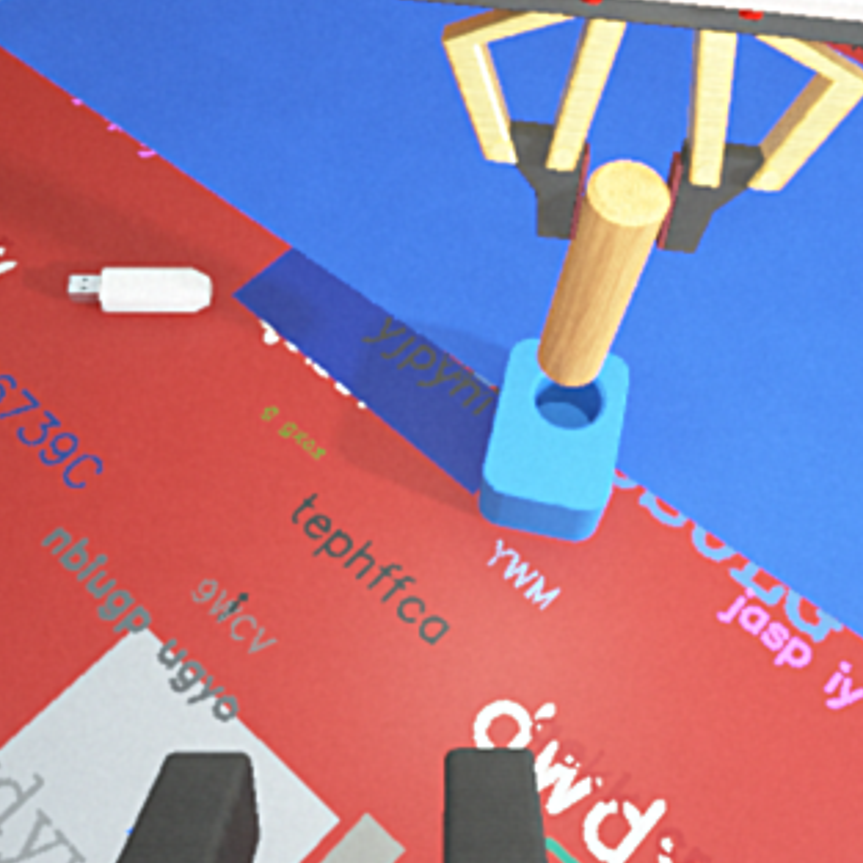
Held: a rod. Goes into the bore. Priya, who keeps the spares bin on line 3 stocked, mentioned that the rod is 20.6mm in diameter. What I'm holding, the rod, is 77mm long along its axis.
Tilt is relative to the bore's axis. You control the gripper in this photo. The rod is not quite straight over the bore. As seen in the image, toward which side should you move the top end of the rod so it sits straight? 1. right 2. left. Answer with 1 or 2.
2
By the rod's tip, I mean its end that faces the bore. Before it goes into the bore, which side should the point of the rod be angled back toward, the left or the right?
It should be angled back toward the right.
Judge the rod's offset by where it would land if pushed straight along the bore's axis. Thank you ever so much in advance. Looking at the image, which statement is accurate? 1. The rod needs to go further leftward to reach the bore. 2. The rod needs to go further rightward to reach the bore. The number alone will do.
2
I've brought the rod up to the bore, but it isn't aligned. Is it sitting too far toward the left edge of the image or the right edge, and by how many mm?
The left edge, 3.4 mm
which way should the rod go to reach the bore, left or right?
right
